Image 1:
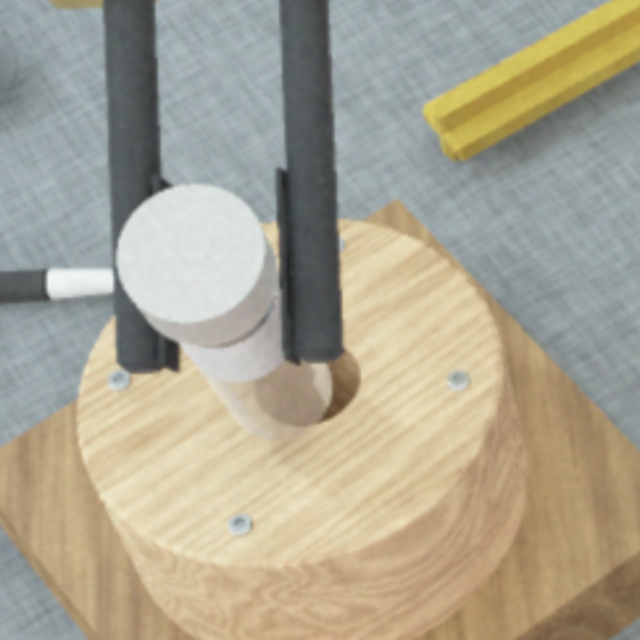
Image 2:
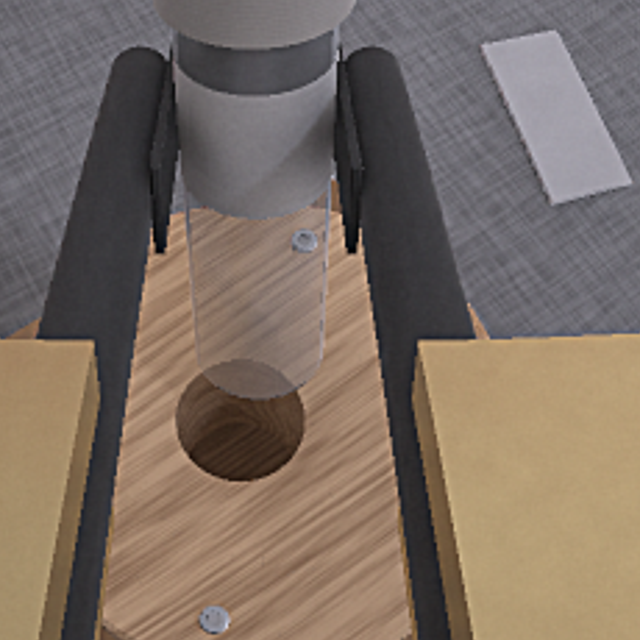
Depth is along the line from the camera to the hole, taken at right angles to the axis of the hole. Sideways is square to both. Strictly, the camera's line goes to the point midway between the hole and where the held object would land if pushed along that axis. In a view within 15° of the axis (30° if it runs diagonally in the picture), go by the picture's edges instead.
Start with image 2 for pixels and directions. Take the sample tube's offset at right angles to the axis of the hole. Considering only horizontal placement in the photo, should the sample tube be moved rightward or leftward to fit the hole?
It should be moved leftward.

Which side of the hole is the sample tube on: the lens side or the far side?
the far side

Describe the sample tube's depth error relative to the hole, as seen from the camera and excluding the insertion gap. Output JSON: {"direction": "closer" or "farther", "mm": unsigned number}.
{"direction": "farther", "mm": 7.9}

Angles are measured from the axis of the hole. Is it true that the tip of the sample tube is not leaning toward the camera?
No

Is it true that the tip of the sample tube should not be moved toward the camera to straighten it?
Yes

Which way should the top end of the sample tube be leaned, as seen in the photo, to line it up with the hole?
Right

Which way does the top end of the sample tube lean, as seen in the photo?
Left
